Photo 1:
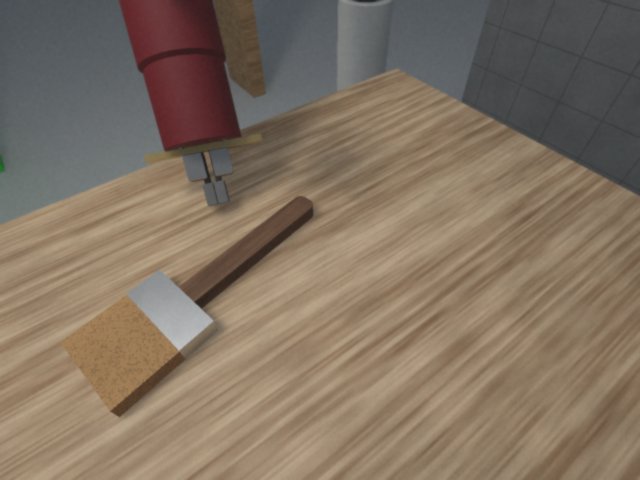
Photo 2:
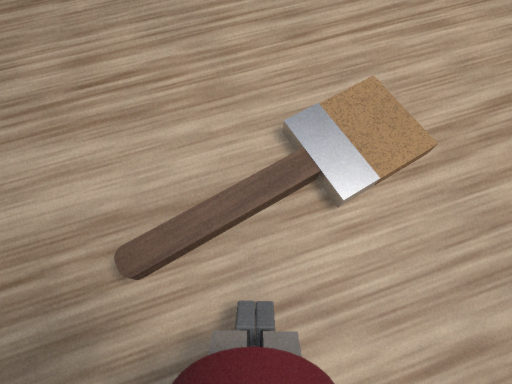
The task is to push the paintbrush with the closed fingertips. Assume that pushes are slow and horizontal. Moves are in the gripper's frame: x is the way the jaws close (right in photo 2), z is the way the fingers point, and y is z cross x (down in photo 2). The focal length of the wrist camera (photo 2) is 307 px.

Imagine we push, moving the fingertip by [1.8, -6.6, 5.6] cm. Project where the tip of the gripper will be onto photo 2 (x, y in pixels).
[287, 162]

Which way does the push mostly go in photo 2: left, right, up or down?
up

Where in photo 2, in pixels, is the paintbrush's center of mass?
[310, 163]

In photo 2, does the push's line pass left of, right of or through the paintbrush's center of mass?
Left of it

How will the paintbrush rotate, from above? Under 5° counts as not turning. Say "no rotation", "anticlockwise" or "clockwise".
clockwise

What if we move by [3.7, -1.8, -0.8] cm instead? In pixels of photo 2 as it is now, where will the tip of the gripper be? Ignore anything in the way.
[338, 298]
